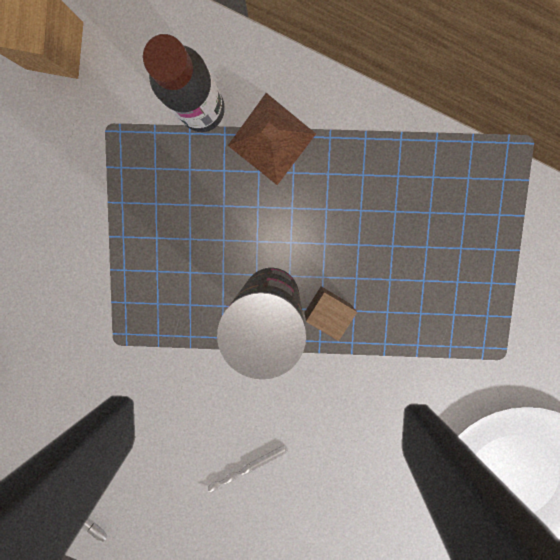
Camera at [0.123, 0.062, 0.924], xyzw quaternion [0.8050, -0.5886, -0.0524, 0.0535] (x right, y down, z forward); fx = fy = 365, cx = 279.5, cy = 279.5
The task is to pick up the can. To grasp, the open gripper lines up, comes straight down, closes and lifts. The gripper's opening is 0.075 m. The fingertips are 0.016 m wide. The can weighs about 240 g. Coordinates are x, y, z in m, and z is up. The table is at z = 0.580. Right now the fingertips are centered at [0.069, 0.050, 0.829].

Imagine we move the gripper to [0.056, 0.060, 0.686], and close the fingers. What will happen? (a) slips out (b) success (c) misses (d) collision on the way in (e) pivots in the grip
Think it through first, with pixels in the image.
Open fingertips: [203, 321] and [315, 324]
Their height above the table: 0.106 m
Way in: clear.
The fingers overlap it by 0.028 m from their tips.
Width at the pads: 0.053 m
Once gripped, the pads press on it head-on.
Weight: about 240 g
Center of mass: [267, 311], 0.001 m horizontally from the middle of where it's gripped
The pads can hold that.
Answer: b

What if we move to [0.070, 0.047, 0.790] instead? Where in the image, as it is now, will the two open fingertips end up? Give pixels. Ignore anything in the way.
[185, 369] and [380, 374]

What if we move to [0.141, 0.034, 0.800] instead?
[270, 196] and [499, 200]

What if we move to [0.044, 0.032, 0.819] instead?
[183, 489] and [419, 497]

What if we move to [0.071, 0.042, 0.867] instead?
[92, 540] and [517, 554]

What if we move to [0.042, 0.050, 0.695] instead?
[209, 350] and [323, 352]

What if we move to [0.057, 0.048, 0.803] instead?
[161, 414] and [373, 419]

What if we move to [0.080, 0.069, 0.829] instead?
[78, 368] and [351, 375]

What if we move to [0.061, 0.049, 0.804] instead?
[162, 405] and [376, 411]
